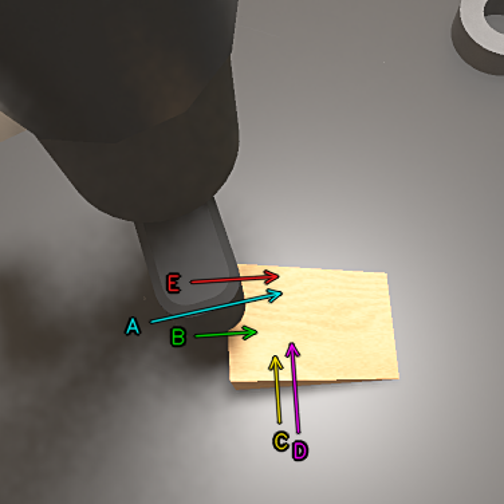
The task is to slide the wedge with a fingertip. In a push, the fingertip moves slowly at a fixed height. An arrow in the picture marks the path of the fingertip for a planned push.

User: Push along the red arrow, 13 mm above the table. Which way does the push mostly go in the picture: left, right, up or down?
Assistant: right

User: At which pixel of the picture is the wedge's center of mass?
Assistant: (290, 327)

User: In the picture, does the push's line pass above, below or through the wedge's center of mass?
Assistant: Above it

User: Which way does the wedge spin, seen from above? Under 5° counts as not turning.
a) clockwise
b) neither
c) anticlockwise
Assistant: a
